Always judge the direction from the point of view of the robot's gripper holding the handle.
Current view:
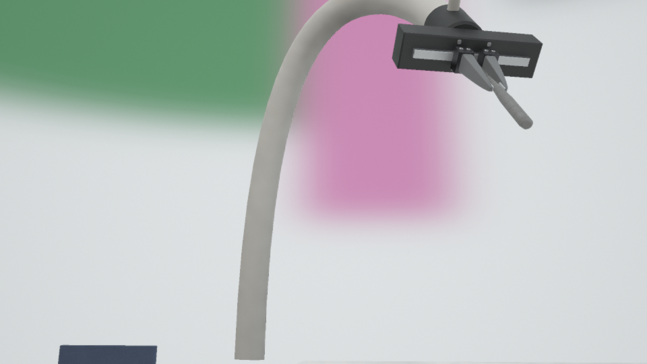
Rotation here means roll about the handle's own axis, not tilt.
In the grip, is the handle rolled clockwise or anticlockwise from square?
Anticlockwise
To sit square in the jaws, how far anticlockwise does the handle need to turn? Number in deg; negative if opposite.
-29
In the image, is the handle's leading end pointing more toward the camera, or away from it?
Toward
